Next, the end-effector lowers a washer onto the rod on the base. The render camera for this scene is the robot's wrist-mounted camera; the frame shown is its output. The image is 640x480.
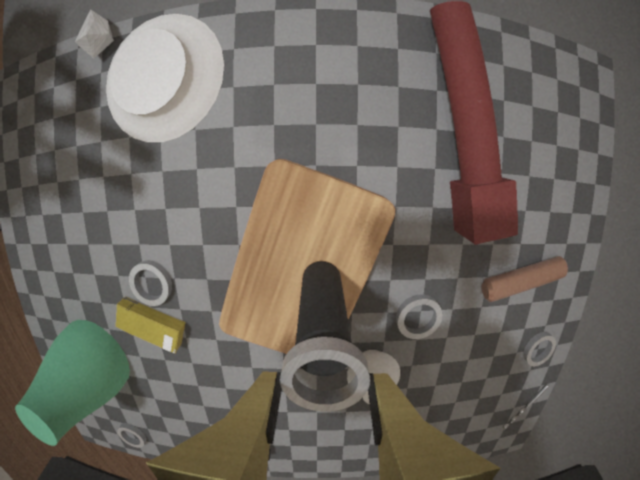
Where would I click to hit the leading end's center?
(325, 369)
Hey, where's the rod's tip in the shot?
(323, 354)
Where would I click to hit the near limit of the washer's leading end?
(324, 336)
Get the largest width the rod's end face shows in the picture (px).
59 px
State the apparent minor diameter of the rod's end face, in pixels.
46 px
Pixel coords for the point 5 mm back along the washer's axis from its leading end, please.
(325, 381)
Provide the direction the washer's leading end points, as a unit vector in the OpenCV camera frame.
[0.02, -0.34, 0.94]
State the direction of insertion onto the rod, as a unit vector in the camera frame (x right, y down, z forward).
[-0.01, -0.29, 0.96]
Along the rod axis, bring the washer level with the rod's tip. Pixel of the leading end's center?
(324, 359)
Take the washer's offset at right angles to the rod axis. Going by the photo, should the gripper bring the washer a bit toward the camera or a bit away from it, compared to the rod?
A bit toward the camera, 2.0 mm.
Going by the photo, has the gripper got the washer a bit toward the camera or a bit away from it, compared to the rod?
A bit away from the camera, 2.0 mm.
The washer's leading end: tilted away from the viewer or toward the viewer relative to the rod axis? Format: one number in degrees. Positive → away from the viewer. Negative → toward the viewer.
-3
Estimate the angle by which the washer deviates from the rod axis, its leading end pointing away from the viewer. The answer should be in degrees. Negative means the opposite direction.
-3
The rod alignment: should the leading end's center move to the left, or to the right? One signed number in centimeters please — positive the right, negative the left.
-0.03
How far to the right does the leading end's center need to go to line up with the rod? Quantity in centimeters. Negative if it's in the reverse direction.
-0.03
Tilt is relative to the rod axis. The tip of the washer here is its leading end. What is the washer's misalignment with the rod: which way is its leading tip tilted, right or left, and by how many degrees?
Right, 2 degrees
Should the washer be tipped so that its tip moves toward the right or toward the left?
Its tip should move toward the left.
